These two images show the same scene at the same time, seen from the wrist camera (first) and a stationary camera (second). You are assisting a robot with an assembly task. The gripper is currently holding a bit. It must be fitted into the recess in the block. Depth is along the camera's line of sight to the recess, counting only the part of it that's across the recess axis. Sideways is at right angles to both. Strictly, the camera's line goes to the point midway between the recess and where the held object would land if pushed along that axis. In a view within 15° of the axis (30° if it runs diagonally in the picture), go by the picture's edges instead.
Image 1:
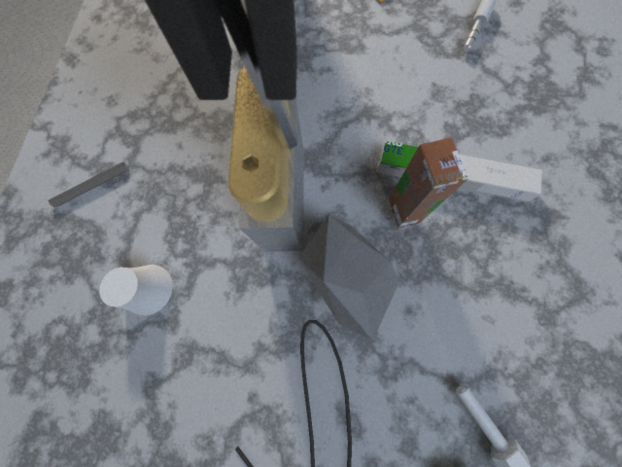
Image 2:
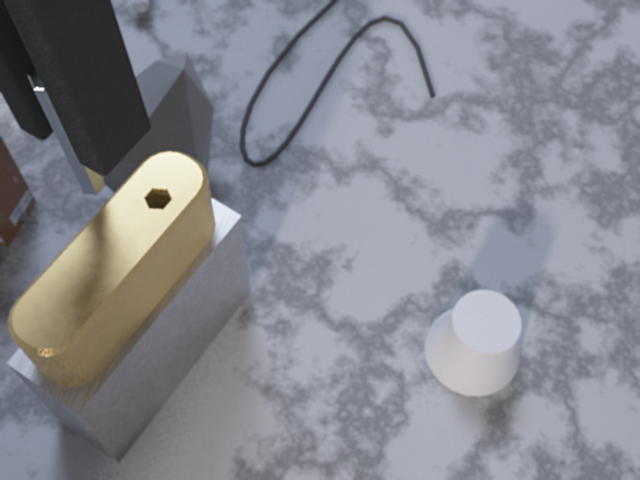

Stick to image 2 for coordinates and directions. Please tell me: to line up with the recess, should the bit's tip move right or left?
right

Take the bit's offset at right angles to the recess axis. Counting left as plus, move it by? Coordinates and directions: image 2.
-15.6 mm

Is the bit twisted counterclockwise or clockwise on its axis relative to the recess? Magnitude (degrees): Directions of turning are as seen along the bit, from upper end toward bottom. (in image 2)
0 degrees

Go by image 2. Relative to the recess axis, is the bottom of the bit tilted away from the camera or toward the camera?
away

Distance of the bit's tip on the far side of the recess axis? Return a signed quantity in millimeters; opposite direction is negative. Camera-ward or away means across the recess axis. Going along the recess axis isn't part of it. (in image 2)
9.7

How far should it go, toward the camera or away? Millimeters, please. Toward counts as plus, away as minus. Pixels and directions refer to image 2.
+9.7 mm
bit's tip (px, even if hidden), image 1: [290, 143]
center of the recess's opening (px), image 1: [250, 163]
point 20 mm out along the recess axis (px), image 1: [234, 133]
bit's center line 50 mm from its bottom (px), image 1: [231, 2]
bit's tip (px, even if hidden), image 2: [92, 184]
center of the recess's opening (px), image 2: [158, 198]
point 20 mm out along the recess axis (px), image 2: [146, 158]
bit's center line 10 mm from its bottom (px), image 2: [86, 170]
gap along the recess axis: 2.1 mm
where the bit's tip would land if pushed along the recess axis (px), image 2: [94, 188]
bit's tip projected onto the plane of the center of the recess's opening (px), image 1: [291, 146]
